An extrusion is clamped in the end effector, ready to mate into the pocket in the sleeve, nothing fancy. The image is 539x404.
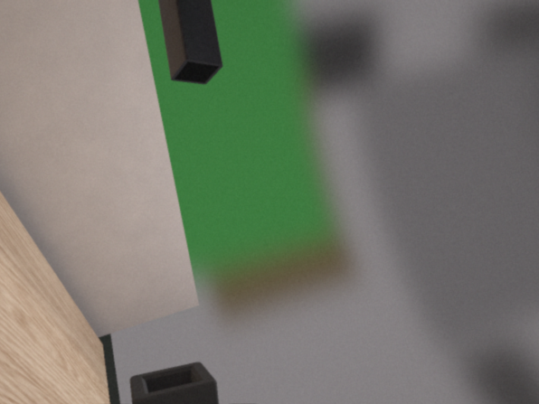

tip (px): (196, 72)
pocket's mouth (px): (170, 378)
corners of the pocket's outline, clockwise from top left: (144, 376), (190, 366), (199, 379), (148, 391)
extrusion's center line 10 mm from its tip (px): (190, 35)
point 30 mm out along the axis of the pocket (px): (157, 243)
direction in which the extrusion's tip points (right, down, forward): [0.18, 0.98, -0.13]
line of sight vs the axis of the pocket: 73°
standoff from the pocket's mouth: 70 mm
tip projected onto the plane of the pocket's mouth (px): (228, 363)
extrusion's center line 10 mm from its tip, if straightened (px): (192, 33)
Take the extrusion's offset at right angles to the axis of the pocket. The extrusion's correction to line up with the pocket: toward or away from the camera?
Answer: Toward
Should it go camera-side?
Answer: Yes.
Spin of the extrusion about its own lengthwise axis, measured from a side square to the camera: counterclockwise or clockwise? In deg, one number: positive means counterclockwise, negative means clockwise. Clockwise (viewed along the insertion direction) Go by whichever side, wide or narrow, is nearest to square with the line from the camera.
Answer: 30
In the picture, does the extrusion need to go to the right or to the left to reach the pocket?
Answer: It needs to go to the left.
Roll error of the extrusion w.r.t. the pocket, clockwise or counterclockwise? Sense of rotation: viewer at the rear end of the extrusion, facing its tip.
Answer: counterclockwise
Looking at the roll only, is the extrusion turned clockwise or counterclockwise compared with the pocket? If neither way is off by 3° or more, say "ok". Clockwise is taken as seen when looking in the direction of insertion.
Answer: counterclockwise
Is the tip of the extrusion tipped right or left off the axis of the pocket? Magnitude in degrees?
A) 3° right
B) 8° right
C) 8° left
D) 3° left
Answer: A
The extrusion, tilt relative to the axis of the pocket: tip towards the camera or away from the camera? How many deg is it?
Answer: 5° towards
